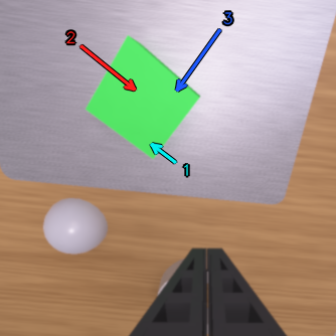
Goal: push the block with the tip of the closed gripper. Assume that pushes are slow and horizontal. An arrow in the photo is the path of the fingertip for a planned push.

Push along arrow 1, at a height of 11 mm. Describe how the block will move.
It slides, and turns clockwise by about 25° (seen from above).
